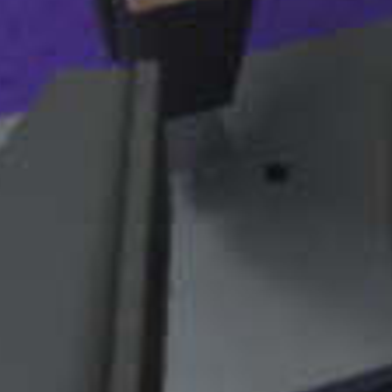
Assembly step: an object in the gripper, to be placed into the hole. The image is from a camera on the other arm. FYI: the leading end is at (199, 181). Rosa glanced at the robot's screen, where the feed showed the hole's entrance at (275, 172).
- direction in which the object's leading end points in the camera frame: [0.10, 0.75, 0.66]
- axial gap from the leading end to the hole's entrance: 1.3 mm
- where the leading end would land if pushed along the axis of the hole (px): (199, 187)
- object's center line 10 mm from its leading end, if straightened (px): (195, 130)
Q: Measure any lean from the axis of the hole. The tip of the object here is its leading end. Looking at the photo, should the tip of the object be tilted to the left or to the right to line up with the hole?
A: To the left.
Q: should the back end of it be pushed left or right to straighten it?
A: right
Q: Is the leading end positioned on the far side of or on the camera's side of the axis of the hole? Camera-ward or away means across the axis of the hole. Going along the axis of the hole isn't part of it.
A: camera's side
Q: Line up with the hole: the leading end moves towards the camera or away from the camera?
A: away
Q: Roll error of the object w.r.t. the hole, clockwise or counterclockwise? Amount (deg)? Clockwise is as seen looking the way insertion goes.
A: Can't tell exactly from this view: somewhere between 12° clockwise and 28° counterclockwise. A closer look or another angle would help.
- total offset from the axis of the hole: 10.6 mm
